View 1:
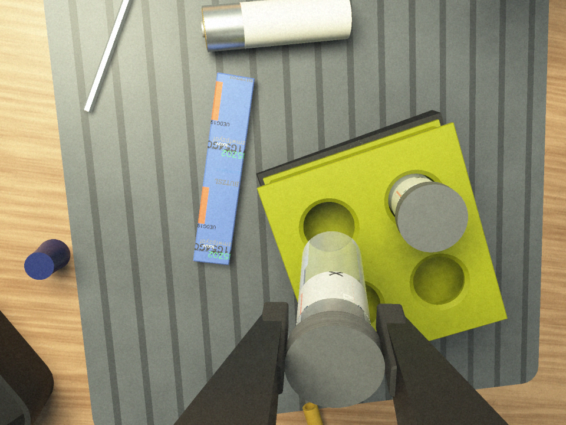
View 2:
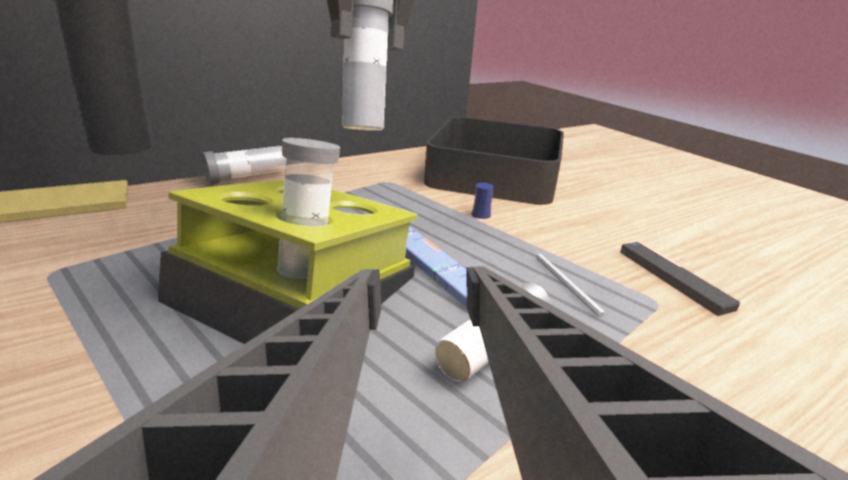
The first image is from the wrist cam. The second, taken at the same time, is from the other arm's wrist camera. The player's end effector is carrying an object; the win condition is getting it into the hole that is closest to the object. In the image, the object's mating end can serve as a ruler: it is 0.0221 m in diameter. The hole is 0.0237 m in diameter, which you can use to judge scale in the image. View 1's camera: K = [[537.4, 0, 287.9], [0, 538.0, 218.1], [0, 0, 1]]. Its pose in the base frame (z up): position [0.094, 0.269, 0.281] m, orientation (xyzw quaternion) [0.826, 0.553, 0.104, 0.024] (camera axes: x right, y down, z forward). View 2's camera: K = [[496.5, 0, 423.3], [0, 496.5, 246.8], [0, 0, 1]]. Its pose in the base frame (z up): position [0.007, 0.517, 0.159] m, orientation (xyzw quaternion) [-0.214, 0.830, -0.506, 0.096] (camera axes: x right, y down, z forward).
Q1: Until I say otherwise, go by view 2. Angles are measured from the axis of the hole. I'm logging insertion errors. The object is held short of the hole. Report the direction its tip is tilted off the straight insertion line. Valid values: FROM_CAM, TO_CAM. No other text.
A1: TO_CAM

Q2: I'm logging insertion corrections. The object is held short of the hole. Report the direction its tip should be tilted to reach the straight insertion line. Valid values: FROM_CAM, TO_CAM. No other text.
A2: FROM_CAM

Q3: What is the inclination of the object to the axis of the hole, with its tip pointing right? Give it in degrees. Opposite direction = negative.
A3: 5

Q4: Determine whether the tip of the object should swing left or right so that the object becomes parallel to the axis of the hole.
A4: Left
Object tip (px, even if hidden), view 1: (331, 257)
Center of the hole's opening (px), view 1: (329, 228)
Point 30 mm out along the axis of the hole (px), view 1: (330, 246)
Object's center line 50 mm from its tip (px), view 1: (333, 334)
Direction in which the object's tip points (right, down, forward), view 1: [0.06, -0.38, 0.92]
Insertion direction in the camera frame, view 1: [0.05, -0.22, 0.97]
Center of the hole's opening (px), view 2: (353, 207)
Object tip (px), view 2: (362, 128)
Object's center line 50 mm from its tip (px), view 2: (366, 29)
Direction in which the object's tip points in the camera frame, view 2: [-0.06, 0.98, 0.17]
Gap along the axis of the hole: 43.8 mm
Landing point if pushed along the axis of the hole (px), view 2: (353, 207)
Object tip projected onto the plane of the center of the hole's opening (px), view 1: (328, 228)
